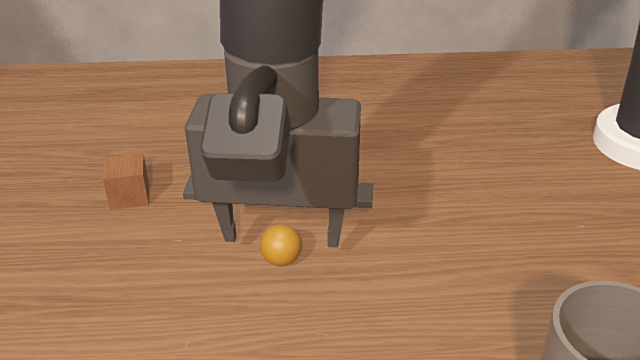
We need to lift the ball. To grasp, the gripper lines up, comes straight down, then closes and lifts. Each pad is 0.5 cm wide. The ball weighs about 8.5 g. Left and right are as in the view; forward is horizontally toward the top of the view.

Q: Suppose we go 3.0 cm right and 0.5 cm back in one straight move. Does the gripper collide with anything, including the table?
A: Yes.
